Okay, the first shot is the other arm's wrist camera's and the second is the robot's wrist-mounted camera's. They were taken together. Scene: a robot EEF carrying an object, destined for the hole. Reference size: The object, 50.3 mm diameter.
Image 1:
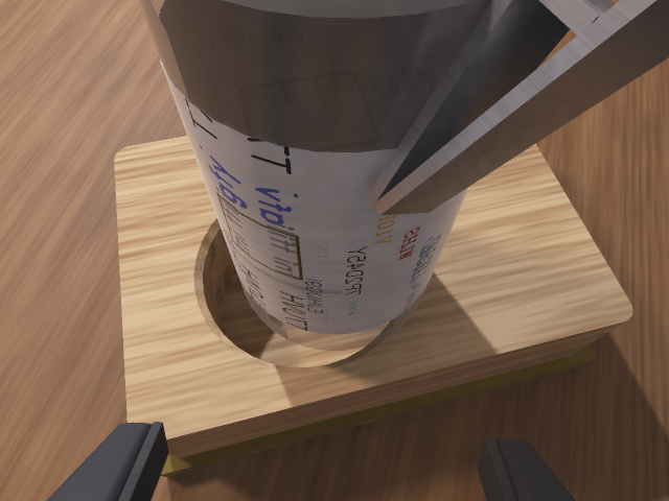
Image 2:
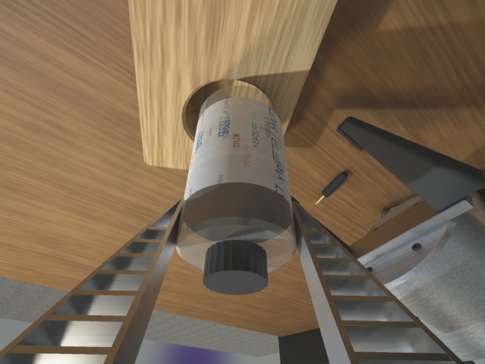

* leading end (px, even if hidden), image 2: (239,120)
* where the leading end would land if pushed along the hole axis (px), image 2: (239,113)
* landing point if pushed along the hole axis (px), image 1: (333,275)
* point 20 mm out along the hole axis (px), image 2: (229,142)
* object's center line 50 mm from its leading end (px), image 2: (238,181)
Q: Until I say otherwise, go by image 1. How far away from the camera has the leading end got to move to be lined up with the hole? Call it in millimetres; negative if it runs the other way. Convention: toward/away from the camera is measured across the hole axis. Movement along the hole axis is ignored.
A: +4
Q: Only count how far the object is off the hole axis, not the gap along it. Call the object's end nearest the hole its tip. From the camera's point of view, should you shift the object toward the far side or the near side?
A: The far side
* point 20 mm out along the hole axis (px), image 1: (299,229)
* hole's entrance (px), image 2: (229,122)
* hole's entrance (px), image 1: (303,265)
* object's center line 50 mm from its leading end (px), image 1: (337,131)
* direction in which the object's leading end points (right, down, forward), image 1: [0.00, 0.49, 0.87]
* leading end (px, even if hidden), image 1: (333,264)
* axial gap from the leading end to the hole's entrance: 7 mm
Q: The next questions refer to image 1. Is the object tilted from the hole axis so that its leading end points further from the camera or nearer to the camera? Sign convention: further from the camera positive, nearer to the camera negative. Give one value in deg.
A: -1
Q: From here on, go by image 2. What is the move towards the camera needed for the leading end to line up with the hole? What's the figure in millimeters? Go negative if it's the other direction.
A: -7
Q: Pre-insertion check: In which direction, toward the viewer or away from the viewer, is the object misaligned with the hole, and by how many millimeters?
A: Toward the viewer, 7 mm
